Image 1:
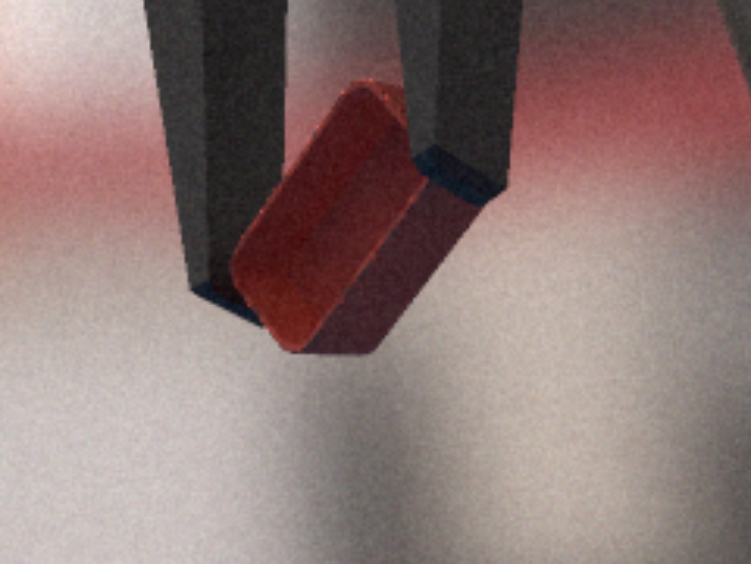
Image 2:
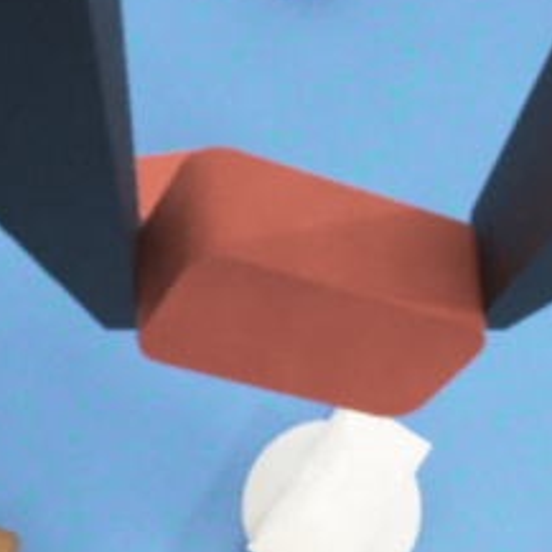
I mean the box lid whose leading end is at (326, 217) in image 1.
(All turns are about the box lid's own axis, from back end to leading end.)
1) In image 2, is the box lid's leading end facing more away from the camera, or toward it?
away
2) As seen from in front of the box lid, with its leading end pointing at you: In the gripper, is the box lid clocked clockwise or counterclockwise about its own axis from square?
counterclockwise
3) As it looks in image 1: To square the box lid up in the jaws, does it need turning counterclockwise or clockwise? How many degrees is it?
clockwise, 24.1°
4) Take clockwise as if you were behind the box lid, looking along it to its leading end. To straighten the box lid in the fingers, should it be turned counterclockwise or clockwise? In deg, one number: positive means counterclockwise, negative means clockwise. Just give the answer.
24.1
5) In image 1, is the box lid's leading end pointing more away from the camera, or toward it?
toward
